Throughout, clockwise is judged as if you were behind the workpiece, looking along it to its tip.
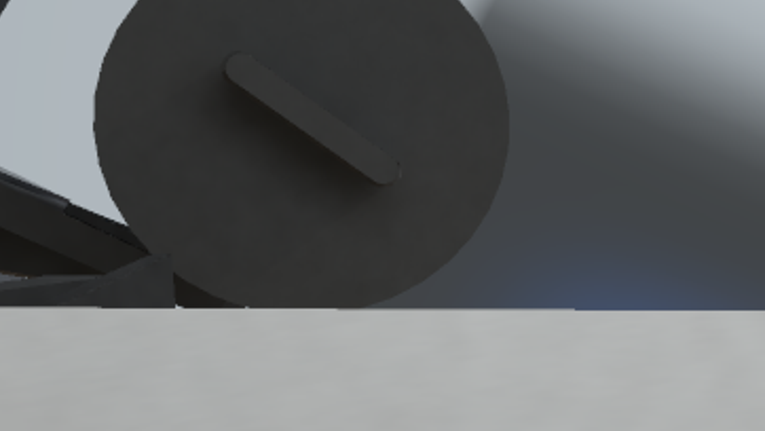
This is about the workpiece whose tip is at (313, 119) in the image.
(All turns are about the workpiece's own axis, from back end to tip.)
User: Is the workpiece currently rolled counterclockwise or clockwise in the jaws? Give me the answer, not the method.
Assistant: Counterclockwise
